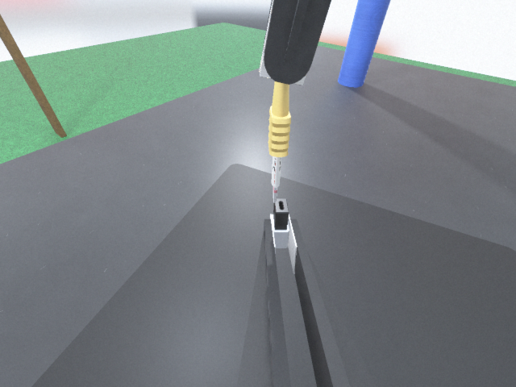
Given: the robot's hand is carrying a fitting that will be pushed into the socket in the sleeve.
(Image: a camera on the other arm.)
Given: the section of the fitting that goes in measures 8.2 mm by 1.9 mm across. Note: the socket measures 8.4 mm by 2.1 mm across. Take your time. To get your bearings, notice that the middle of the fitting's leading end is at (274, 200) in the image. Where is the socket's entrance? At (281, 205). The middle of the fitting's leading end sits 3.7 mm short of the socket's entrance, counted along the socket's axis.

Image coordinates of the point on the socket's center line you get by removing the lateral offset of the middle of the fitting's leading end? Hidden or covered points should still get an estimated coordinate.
(281, 200)
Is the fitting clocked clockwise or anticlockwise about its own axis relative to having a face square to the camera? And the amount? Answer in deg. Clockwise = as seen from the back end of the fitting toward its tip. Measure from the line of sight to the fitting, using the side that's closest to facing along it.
Can't tell exactly from this view: probably between 1.0 deg anticlockwise and 31.0 deg anticlockwise. A closer look or another angle would help.
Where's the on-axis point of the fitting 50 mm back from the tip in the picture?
(279, 124)
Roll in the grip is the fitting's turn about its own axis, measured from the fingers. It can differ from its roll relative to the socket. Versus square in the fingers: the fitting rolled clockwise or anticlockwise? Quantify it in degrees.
Hard to tell from this view: somewhere between 11.0 deg clockwise and 18.0 deg anticlockwise. A closer look or another angle would help.
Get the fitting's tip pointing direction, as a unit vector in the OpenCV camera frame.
[0.00, 0.80, 0.60]
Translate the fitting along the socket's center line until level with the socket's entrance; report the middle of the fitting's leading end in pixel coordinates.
(274, 205)
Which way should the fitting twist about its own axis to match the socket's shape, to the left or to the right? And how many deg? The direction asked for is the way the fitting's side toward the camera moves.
Unclear from this view: probably between 14.0 deg left and 16.0 deg right. I'd look again from closer, or from another side.
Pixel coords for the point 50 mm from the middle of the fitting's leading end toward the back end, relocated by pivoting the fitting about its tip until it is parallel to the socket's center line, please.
(278, 122)
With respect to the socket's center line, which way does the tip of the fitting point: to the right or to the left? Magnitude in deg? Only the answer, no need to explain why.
Left, 0.3 deg
